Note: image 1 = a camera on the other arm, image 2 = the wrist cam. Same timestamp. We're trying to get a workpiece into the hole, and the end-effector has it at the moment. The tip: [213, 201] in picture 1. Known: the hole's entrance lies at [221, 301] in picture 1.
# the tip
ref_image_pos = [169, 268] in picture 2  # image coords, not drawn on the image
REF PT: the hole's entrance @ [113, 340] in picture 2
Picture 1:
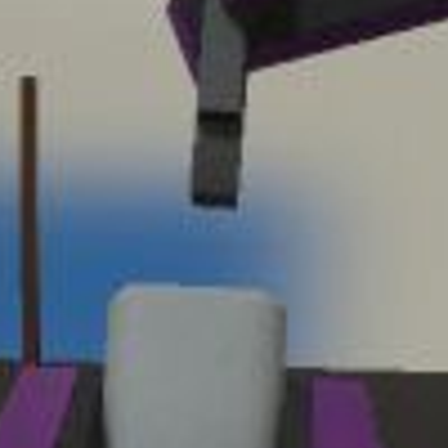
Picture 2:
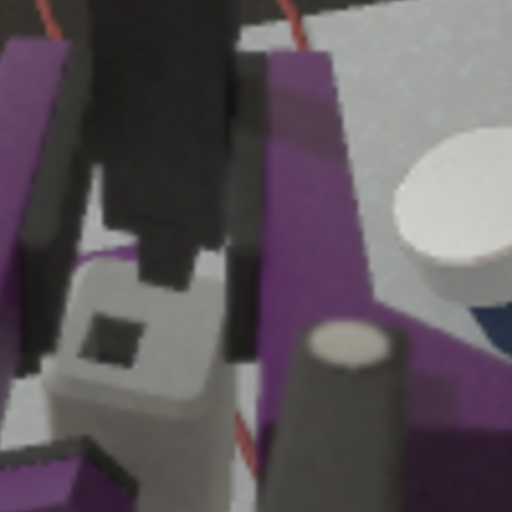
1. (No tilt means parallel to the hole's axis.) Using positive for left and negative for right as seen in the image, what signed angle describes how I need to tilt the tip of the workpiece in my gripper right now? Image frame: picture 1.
-1.9°
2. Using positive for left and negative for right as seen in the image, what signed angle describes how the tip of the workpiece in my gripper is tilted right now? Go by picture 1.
1.9°
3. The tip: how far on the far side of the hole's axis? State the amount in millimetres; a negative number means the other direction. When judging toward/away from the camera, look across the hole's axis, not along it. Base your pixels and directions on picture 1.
5
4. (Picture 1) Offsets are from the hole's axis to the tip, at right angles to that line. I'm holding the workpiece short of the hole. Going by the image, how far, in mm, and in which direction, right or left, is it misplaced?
1 mm, left
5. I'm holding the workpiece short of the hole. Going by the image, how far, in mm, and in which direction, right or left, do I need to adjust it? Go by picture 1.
1 mm, right
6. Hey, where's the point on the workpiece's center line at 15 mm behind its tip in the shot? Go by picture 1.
[225, 62]
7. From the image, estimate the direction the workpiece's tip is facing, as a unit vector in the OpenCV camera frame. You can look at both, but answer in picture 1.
[-0.06, 0.98, -0.18]
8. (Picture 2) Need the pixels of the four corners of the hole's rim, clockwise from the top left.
[94, 313], [146, 323], [132, 368], [79, 357]
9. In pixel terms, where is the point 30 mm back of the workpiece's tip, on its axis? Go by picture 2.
[165, 60]
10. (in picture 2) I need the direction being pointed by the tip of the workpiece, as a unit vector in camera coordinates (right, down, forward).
[-0.05, 0.64, 0.77]
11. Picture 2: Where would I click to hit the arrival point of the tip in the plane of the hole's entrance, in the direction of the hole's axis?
[169, 338]
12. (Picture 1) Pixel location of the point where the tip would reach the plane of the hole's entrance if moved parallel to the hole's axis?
[207, 314]
